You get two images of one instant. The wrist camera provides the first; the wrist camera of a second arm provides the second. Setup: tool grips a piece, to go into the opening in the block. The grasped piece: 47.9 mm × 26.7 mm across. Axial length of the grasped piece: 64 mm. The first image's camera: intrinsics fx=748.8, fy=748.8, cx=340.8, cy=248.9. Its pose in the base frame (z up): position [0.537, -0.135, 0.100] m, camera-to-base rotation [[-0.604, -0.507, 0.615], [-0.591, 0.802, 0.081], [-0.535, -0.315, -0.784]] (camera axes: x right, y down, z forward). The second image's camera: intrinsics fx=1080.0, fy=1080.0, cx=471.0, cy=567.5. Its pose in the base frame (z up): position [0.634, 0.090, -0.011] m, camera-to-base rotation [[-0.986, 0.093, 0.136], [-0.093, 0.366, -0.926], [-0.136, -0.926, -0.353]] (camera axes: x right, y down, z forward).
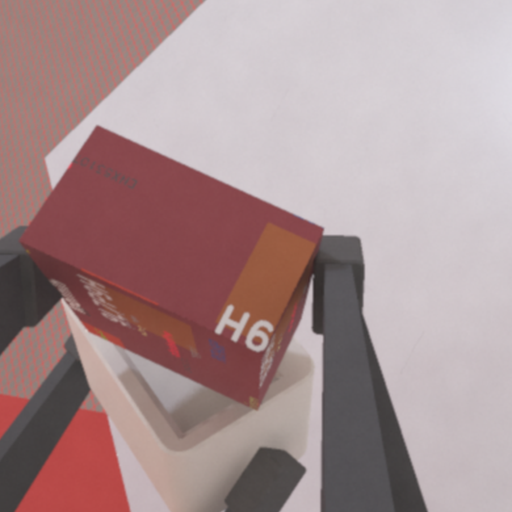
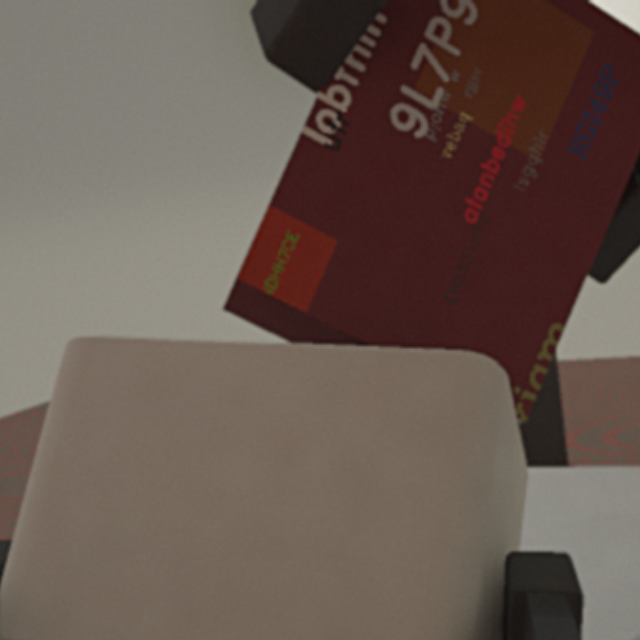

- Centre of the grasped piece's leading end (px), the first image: (197, 325)
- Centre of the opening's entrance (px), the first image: (180, 337)
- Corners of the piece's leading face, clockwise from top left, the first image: (140, 245), (301, 319), (257, 411), (88, 332)
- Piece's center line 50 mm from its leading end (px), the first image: (181, 259)
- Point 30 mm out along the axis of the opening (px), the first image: (170, 266)
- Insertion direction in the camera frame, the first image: [-0.08, 0.66, 0.74]
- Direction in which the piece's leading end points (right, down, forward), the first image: [-0.12, 0.36, 0.93]
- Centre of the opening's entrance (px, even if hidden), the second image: (323, 407)
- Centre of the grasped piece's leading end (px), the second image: (368, 364)
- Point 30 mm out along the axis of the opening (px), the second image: (353, 243)
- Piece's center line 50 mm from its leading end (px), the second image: (489, 86)
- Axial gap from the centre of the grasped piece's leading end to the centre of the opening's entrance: 9.4 mm
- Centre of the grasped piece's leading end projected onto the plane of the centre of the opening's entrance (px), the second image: (359, 416)
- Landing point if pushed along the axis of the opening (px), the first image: (199, 345)
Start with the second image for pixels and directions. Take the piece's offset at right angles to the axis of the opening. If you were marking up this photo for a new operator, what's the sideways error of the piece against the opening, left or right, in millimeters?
Right, 5.8 mm
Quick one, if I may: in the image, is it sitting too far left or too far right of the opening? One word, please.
right
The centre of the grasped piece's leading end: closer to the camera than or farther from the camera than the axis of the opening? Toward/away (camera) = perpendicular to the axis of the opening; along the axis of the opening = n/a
Farther
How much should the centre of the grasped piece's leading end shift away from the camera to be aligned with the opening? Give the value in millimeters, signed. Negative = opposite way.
-0.9
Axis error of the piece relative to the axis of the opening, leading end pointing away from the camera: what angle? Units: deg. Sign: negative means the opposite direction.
+16
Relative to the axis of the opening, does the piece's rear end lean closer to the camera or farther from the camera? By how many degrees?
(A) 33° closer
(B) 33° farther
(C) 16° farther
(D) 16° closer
D
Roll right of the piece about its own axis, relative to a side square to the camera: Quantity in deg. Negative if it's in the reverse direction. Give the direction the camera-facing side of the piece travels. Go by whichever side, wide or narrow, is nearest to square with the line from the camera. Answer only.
+8
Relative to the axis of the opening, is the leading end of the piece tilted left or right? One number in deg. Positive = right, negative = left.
-13
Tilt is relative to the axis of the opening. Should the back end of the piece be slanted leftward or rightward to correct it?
It should be slanted leftward.
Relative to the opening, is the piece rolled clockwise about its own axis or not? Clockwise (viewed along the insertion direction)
No
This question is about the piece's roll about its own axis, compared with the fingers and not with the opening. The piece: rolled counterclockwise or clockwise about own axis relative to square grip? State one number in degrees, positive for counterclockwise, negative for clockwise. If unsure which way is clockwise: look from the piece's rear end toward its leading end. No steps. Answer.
-23
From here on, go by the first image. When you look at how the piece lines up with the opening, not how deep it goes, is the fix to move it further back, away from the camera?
Yes
